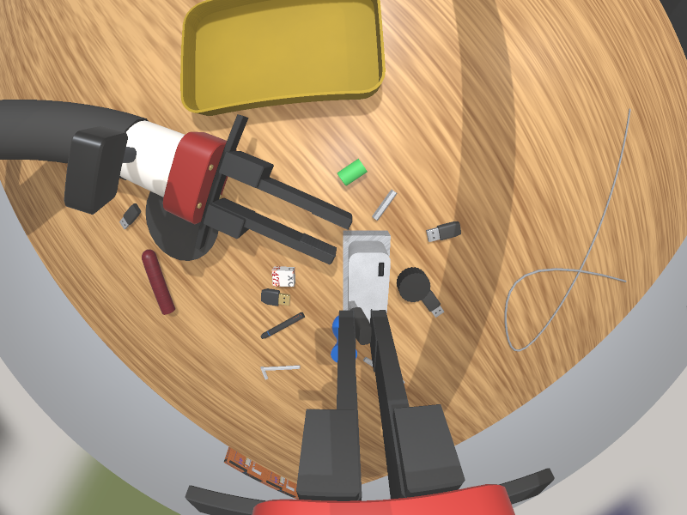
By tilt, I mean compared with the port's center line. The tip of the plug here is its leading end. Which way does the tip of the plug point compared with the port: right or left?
Left
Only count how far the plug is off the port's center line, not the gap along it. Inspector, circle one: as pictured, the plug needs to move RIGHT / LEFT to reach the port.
Right
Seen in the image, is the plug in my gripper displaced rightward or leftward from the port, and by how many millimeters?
Leftward, 28 mm
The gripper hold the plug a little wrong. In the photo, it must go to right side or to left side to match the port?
Right side
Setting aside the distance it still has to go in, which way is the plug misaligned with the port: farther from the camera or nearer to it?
Farther
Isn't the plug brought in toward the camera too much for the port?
No
